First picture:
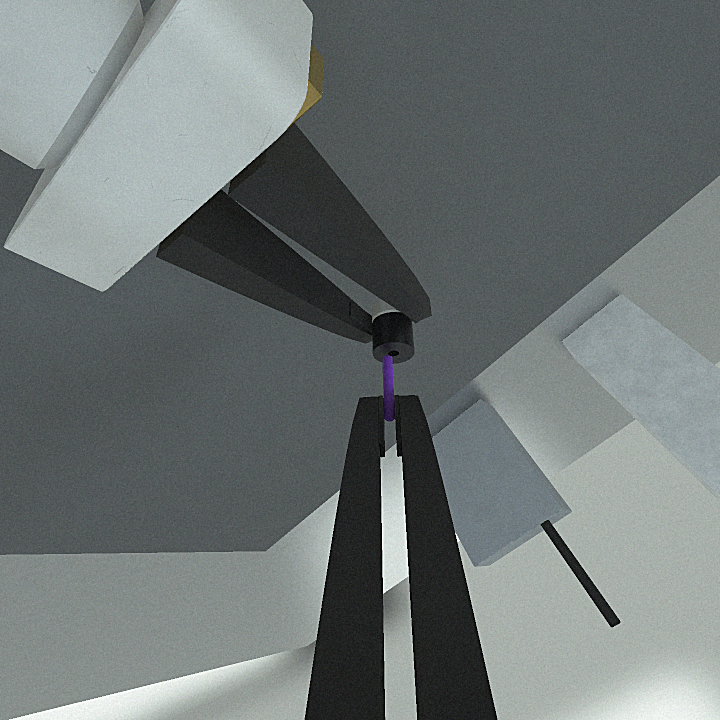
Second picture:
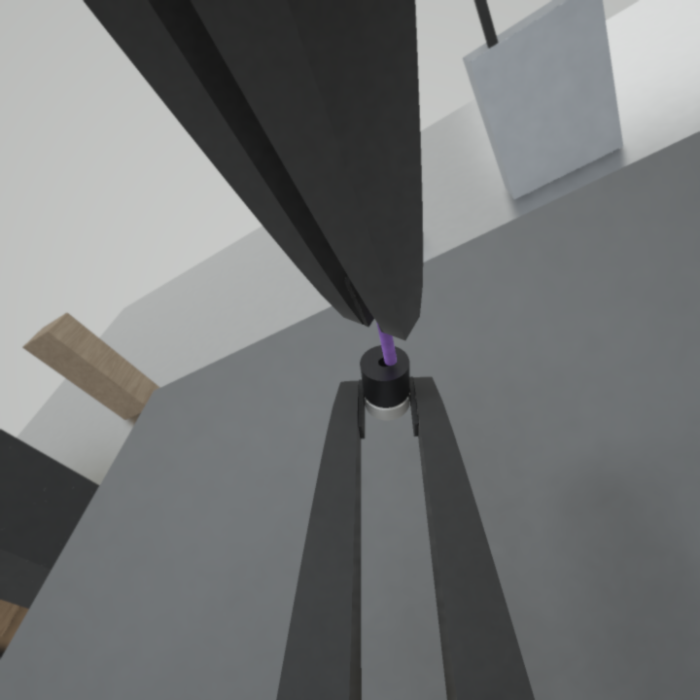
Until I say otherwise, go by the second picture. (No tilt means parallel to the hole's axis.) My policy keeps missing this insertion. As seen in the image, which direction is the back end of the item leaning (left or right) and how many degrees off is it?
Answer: Left, 5 degrees
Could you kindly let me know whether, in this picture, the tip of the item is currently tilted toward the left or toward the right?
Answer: The tip is tilted toward the right.
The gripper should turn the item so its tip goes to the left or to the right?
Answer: So the tip goes to the left.
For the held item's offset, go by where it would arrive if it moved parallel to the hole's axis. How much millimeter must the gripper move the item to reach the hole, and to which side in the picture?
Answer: 2 mm to the left
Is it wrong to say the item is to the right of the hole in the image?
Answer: No
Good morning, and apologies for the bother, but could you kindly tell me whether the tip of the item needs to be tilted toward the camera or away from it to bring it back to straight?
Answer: Toward
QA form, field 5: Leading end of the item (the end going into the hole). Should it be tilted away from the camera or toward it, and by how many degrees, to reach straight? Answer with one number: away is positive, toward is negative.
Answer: -7°
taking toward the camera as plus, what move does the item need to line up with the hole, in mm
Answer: -2 mm
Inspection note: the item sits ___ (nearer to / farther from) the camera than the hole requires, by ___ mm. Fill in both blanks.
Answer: Nearer to, 2 mm
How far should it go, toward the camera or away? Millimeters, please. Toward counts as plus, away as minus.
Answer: -2 mm
